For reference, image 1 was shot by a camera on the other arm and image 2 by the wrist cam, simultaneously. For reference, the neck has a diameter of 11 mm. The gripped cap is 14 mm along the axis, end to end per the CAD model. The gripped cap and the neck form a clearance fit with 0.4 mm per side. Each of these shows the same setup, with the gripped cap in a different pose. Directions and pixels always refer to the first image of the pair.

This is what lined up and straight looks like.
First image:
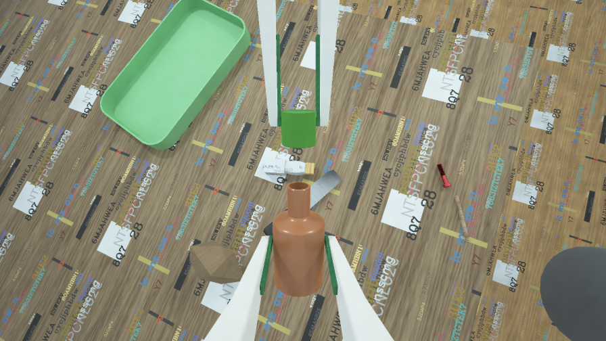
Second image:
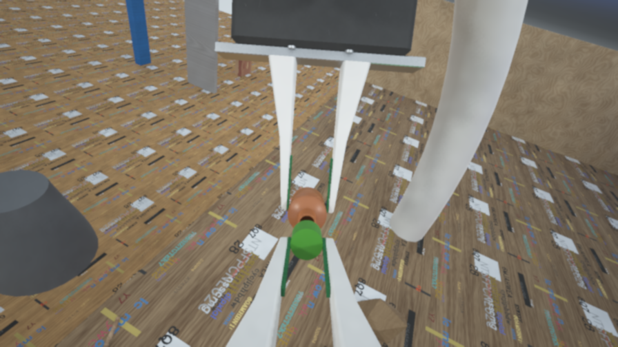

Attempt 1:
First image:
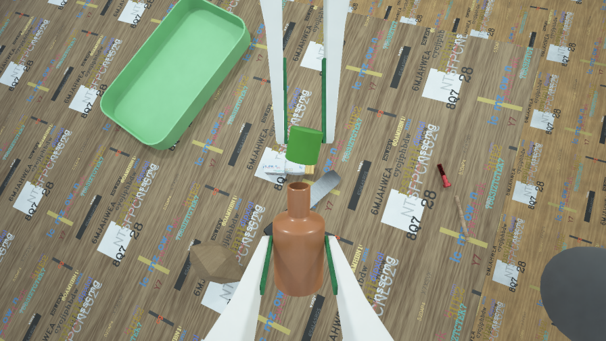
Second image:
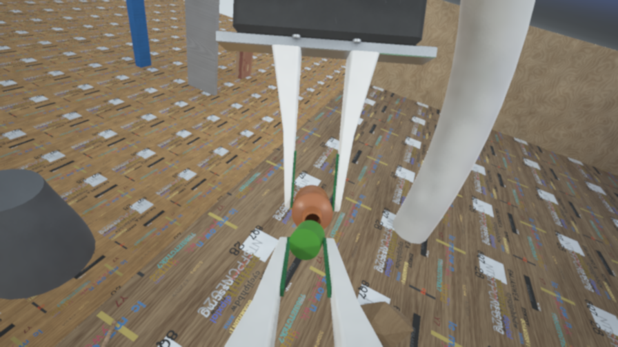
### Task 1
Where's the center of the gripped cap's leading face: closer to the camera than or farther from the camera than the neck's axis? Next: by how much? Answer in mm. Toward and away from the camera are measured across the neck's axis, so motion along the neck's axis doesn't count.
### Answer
Farther, 4 mm
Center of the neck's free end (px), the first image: x=298, y=185
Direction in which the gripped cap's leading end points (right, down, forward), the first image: [-0.19, 0.94, 0.28]

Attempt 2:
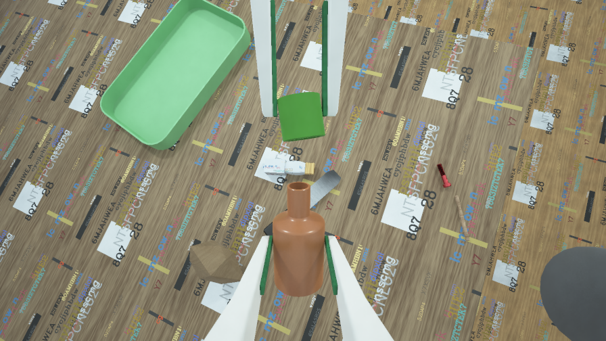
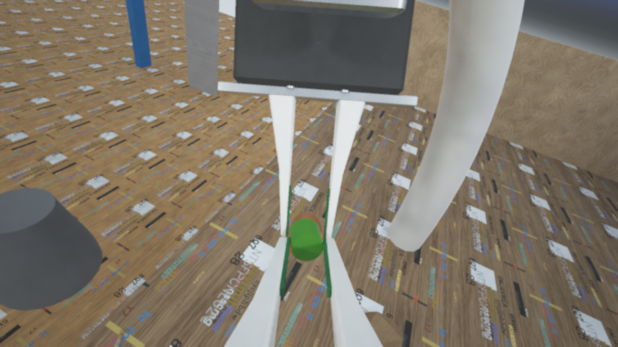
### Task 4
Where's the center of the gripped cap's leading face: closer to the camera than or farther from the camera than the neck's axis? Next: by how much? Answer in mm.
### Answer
Closer, 24 mm
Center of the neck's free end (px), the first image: x=298, y=185
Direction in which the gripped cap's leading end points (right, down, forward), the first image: [0.14, 0.99, 0.06]
